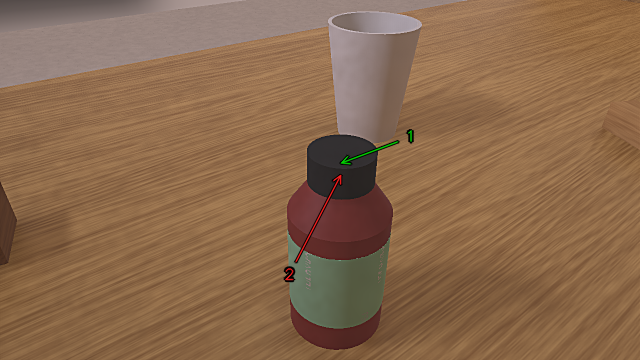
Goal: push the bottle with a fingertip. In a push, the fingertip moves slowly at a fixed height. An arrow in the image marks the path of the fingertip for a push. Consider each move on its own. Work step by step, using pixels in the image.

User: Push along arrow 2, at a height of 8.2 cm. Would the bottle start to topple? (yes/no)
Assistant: Center of mass: [337, 251]
Path: [296, 261] to [340, 175]
The push is 8.2 cm up, and the edge of the base is 2.3 cm past the center of mass.
Tipping takes table friction over about 0.3, and most tables have more.
Answer: yes

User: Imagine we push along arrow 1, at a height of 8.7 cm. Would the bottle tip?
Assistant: Center of mass: [337, 251]
Path: [397, 141] to [341, 162]
The push is 8.7 cm up, and the edge of the base is 2.3 cm past the center of mass.
Tipping takes table friction over about 0.3, and most tables have more.
Answer: Yes
